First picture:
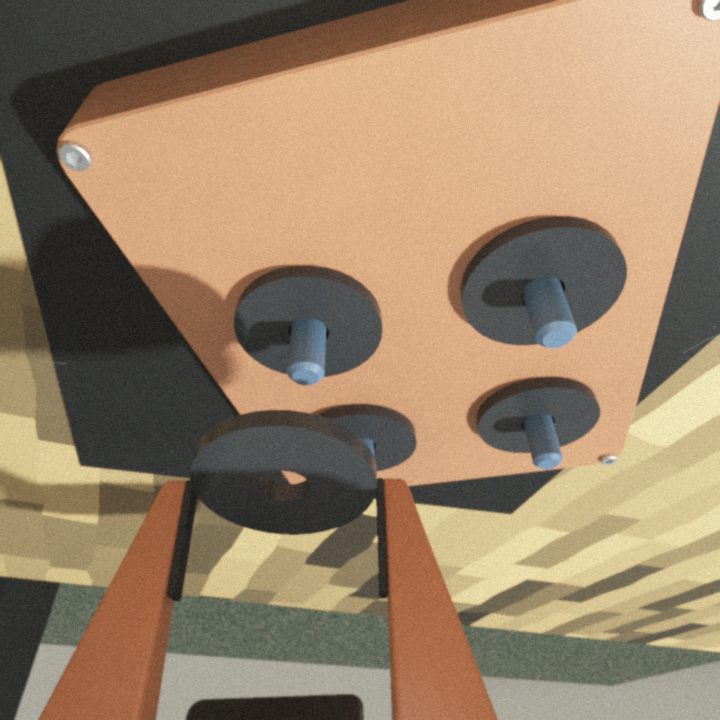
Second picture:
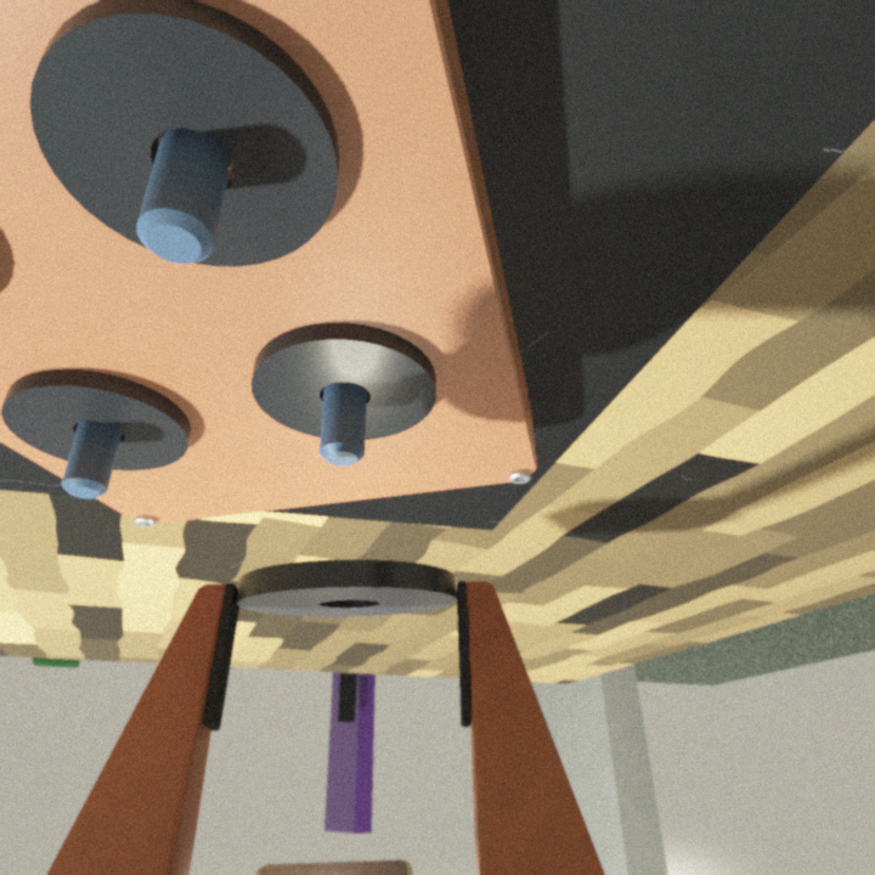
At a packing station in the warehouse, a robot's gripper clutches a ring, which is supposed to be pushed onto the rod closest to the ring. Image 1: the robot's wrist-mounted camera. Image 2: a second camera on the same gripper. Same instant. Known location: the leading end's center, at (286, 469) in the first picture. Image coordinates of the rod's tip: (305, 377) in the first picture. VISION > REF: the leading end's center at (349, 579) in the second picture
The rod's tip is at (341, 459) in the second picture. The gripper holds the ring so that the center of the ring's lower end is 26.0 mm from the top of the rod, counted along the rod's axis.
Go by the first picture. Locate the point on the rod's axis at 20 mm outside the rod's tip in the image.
(300, 445)
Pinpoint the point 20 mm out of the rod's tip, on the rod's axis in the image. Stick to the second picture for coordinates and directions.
(336, 550)
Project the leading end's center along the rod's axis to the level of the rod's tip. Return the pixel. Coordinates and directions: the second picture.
(355, 458)
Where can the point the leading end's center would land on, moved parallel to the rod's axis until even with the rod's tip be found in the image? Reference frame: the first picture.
(294, 378)
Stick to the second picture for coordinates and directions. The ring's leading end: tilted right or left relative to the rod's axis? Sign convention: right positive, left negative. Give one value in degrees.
-1.7
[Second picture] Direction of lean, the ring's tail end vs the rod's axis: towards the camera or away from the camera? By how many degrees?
away, 7.8°
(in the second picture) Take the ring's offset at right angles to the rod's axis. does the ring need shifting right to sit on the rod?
no
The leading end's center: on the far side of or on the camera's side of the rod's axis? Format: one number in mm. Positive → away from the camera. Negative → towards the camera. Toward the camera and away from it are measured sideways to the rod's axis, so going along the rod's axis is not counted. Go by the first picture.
0
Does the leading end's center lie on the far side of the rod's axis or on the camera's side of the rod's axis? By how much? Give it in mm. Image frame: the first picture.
0 mm
